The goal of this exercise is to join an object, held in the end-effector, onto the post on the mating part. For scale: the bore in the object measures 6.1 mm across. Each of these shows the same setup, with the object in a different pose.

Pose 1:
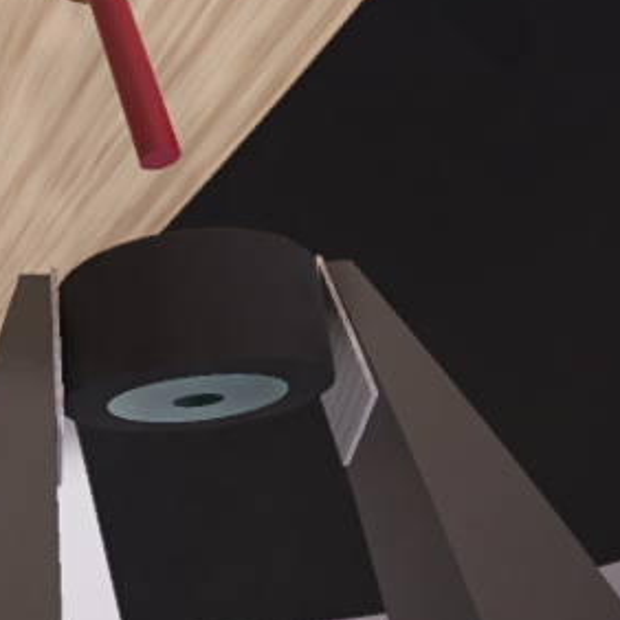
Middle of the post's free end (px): (160, 159)
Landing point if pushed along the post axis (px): (149, 161)

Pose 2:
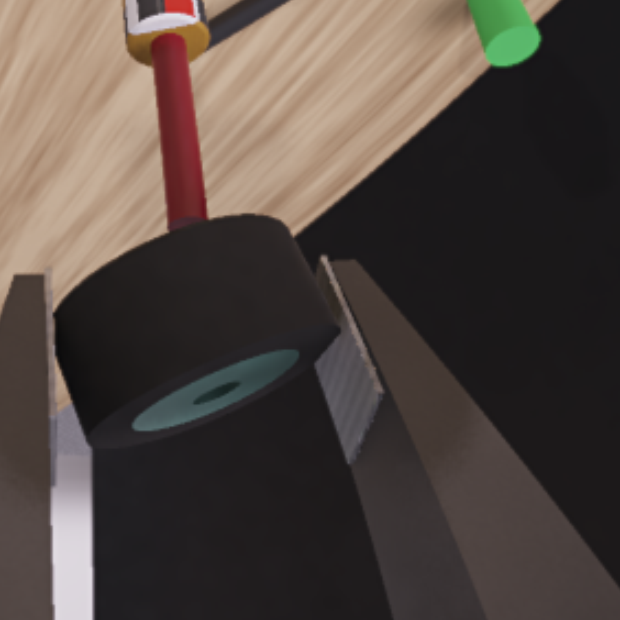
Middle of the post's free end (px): (188, 226)
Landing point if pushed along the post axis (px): (162, 200)

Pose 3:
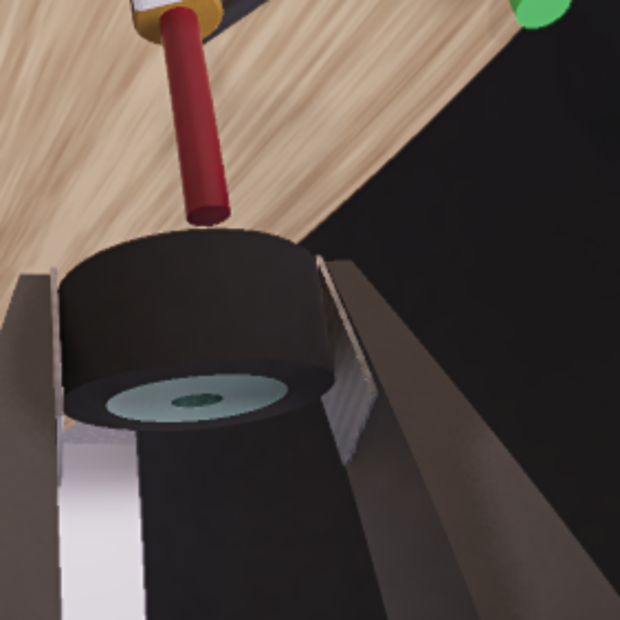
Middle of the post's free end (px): (208, 216)
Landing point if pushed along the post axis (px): (181, 225)

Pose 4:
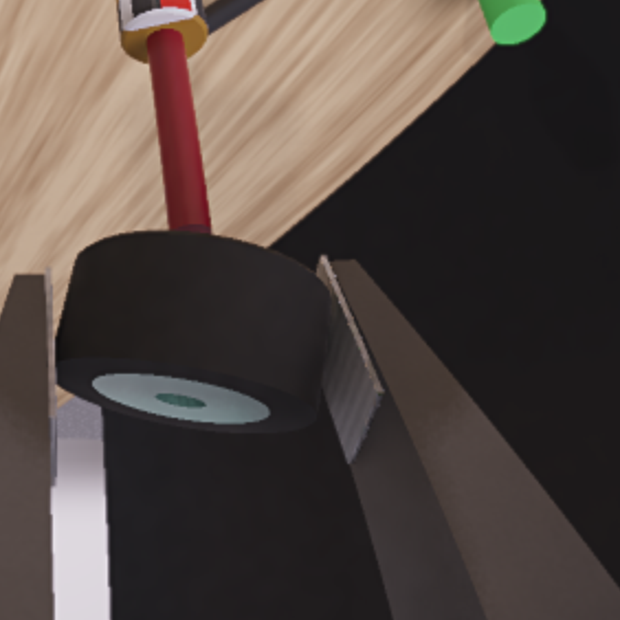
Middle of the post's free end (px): (190, 234)
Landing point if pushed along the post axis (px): (195, 223)

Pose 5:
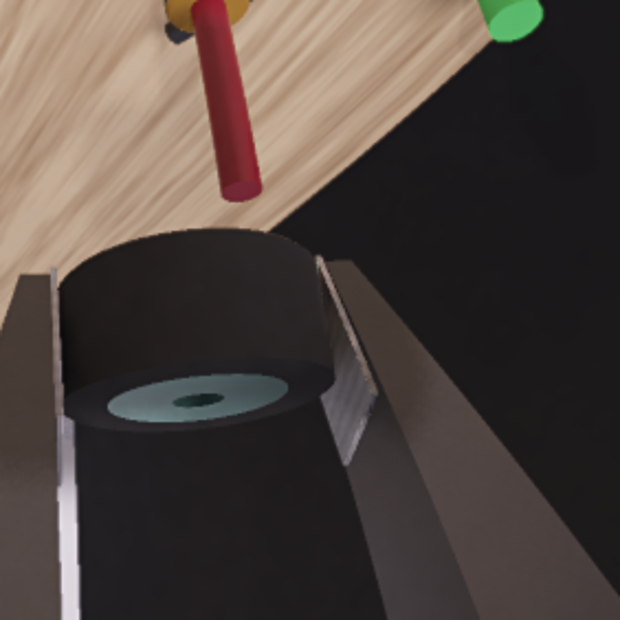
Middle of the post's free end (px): (241, 192)
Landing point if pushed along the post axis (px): (176, 187)

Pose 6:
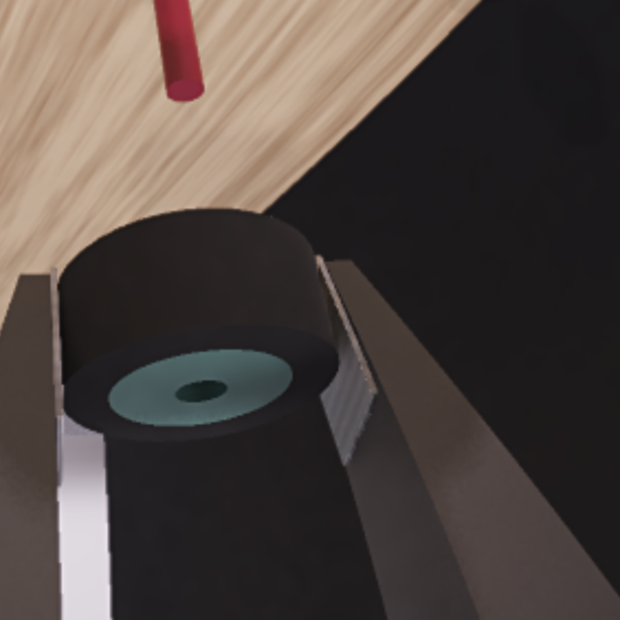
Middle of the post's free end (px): (185, 91)
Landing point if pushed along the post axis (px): (161, 79)

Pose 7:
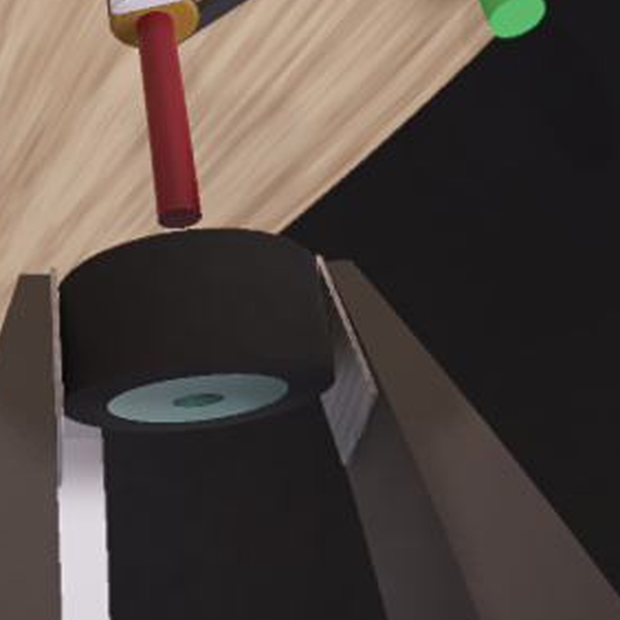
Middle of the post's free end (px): (179, 218)
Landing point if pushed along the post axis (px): (179, 218)

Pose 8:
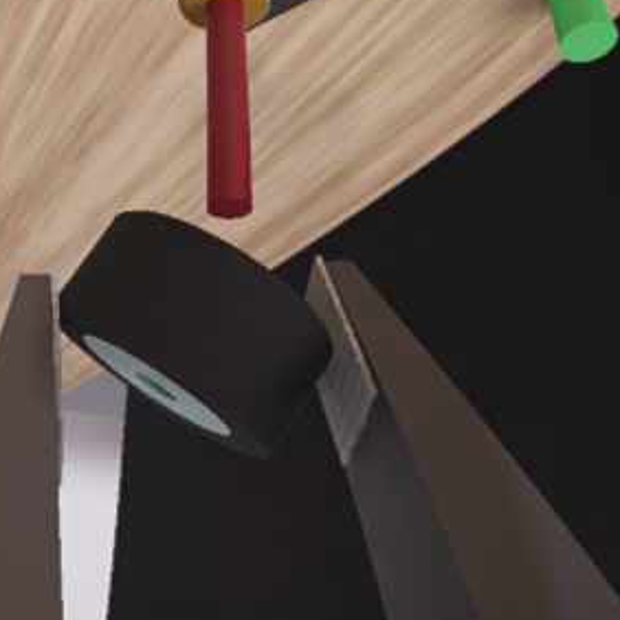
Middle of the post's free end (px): (229, 209)
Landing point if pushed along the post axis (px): (224, 222)
